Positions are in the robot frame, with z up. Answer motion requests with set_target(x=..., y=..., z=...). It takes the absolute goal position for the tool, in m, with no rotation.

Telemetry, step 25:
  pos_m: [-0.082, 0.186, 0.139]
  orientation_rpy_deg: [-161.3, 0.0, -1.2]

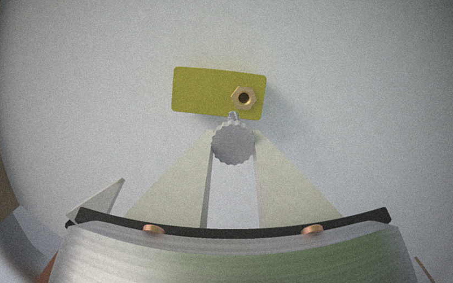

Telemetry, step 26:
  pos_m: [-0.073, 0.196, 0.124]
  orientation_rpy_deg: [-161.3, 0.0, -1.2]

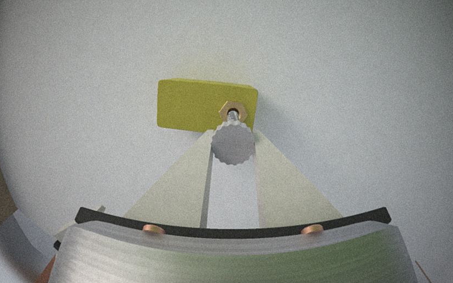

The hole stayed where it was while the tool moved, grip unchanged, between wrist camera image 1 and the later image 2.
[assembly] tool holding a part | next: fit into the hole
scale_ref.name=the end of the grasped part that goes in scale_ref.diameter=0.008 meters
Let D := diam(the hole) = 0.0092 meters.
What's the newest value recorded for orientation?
[-161.3, 0.0, -1.2]

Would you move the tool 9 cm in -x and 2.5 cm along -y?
set_target(x=-0.163, y=0.171, z=0.124)
